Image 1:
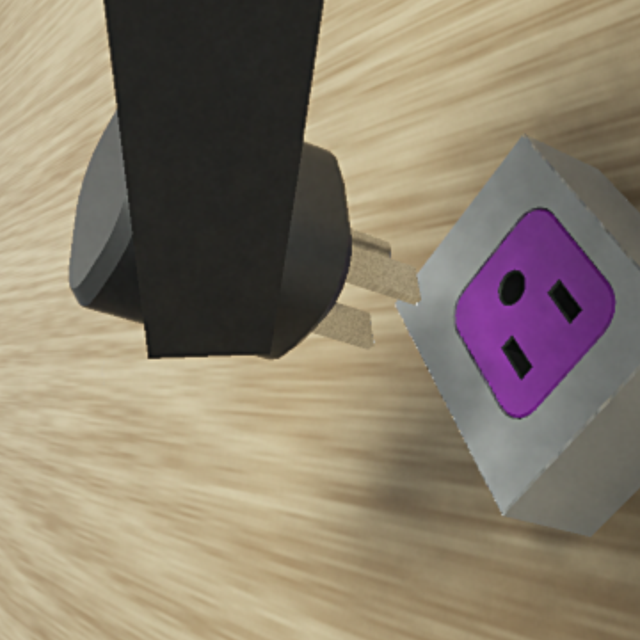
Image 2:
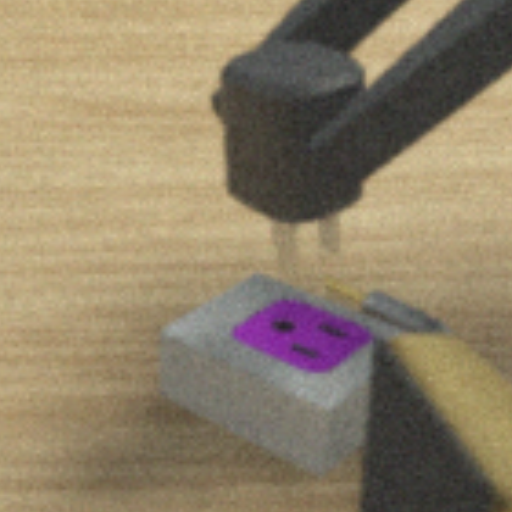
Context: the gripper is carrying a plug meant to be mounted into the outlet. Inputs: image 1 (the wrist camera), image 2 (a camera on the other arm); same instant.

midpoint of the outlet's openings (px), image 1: [526, 309]
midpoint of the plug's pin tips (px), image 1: [389, 283]
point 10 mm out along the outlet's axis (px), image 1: [482, 293]
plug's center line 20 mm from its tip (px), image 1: [279, 247]
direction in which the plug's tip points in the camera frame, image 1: [0.88, 0.30, 0.36]
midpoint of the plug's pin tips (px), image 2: [295, 252]
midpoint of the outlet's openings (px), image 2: [302, 333]
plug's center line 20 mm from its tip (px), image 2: [293, 178]
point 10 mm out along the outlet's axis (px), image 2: [304, 300]
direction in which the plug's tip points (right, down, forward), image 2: [0.11, 0.86, 0.50]
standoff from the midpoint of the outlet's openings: 25.6 mm
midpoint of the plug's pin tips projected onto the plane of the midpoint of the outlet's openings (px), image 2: [288, 339]
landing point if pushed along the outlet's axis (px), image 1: [507, 325]
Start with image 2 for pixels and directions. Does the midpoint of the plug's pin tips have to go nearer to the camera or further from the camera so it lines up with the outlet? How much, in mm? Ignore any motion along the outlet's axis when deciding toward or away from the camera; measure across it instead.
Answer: 3.4 mm further
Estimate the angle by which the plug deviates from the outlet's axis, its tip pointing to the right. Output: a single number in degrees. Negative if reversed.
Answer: 5
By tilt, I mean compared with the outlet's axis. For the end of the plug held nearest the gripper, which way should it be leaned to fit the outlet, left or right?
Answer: right
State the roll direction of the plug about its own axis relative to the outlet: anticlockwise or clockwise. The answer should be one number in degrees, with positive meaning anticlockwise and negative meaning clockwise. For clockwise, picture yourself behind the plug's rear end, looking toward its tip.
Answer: -15
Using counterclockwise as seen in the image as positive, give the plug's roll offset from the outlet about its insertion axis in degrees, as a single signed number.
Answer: -15
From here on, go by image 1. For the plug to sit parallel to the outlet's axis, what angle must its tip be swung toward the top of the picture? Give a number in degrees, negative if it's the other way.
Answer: -1
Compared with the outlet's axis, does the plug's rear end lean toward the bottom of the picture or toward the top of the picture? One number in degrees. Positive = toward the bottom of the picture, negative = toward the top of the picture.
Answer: 1
